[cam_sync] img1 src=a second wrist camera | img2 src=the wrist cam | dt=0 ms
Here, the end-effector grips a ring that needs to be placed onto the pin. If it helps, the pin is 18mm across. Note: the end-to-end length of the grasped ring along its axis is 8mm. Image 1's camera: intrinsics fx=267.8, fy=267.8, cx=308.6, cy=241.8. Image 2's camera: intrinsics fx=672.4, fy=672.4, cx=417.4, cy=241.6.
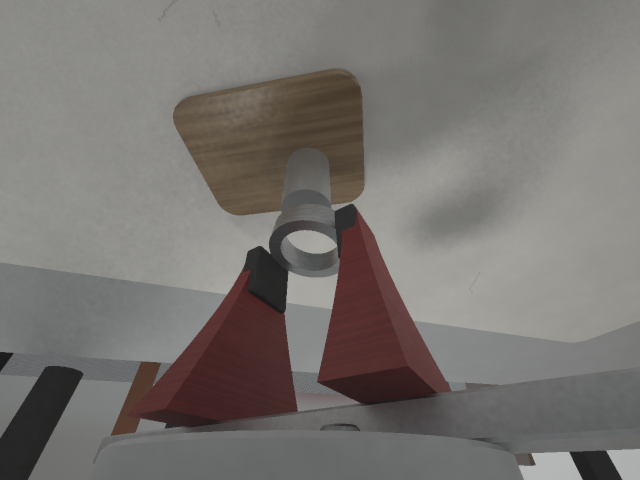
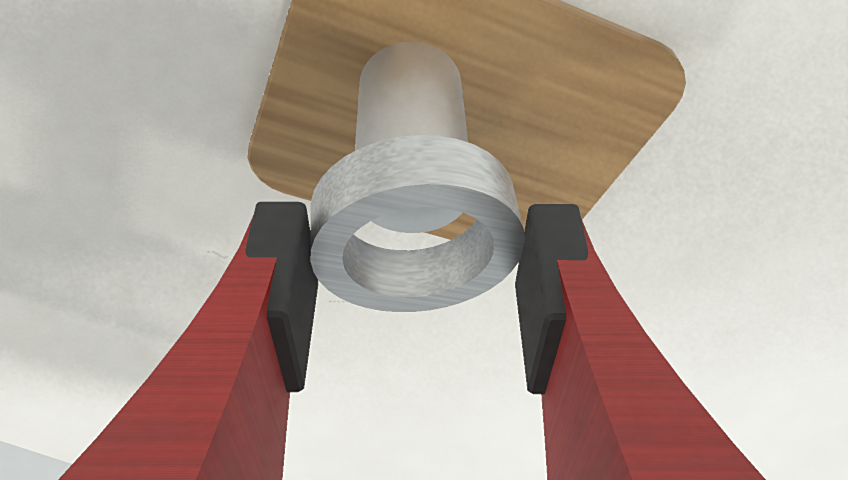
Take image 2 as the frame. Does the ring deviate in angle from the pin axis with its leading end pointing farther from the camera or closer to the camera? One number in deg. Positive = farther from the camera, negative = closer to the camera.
-6

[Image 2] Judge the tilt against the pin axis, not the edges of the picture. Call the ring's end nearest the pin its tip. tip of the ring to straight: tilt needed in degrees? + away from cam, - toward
+6°
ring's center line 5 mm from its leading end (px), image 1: [311, 245]

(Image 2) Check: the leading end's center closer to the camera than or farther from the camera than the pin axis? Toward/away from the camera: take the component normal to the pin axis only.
closer

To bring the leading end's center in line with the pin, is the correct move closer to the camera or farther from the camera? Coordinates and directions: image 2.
farther
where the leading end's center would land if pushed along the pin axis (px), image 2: [412, 166]
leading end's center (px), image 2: [412, 207]
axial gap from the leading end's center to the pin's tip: 8 mm
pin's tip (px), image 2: [412, 191]
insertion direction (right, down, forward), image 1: [0.02, -0.75, 0.66]
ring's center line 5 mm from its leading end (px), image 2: [416, 236]
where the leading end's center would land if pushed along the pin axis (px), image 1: [313, 218]
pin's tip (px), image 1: [306, 209]
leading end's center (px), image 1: [313, 234]
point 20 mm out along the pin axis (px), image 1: [304, 253]

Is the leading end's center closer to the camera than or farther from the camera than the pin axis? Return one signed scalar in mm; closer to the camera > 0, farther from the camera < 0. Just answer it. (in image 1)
-4

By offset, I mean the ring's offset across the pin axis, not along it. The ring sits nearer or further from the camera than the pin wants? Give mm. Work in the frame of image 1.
Further, 4 mm.
